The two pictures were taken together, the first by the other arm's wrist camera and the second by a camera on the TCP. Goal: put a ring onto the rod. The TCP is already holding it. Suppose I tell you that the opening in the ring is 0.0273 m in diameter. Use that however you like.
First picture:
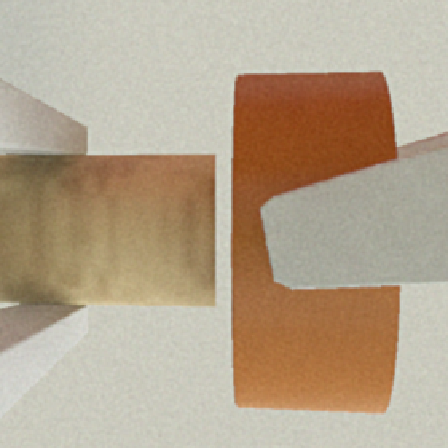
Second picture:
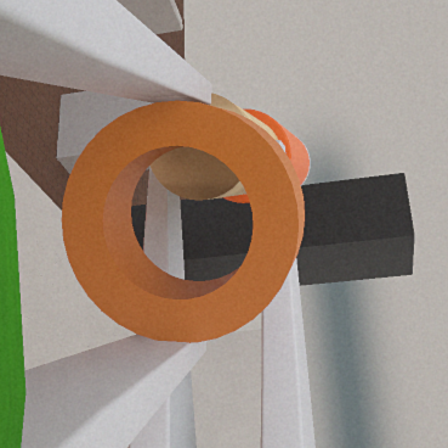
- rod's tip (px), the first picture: [216, 230]
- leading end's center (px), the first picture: [236, 238]
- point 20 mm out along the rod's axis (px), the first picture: [358, 231]
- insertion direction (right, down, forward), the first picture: [-0.99, 0.00, 0.14]
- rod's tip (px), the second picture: [198, 145]
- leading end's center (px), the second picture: [196, 213]
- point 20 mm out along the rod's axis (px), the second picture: [176, 140]
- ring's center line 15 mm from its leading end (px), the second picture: [180, 221]
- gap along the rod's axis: 3 mm
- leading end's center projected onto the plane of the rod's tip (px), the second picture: [199, 213]
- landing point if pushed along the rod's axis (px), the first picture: [216, 238]

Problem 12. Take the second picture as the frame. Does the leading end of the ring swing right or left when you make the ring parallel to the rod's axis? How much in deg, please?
0 degrees

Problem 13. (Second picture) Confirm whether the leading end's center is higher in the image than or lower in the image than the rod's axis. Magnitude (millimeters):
lower, 14 mm

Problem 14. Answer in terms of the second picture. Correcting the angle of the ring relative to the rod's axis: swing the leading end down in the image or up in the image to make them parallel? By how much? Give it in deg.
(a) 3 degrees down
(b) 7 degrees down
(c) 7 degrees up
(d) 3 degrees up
a

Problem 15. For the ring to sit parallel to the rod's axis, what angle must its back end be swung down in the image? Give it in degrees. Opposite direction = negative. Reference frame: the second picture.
-3

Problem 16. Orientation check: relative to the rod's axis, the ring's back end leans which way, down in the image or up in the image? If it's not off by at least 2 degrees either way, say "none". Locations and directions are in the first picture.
none

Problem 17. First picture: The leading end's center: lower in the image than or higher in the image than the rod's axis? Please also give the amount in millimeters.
lower, 1 mm

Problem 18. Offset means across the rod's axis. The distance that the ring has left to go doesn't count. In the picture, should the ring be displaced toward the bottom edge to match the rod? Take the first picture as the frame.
No
